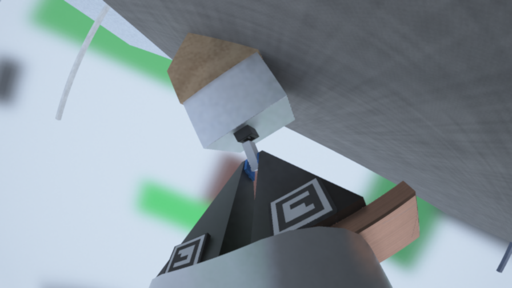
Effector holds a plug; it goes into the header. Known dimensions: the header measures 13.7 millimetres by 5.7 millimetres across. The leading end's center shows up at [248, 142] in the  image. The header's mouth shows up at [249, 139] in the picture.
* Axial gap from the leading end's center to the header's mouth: 2.3 mm
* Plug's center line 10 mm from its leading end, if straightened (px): [255, 156]
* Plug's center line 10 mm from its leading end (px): [254, 157]

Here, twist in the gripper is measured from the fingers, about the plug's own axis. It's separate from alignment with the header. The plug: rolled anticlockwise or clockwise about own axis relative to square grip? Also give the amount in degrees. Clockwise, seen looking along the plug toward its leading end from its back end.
0 degrees
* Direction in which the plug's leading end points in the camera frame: [-0.38, -0.91, 0.16]

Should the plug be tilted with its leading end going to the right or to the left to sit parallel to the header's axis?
Left

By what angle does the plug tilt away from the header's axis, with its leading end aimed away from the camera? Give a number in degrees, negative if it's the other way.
-2
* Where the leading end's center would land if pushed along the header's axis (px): [246, 139]

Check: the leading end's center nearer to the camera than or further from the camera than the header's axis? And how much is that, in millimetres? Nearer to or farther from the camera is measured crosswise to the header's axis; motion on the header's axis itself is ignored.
Hard to tell from this view: somewhere between 8.0 mm nearer and 4.0 mm further. I'd look again from closer, or from another side.
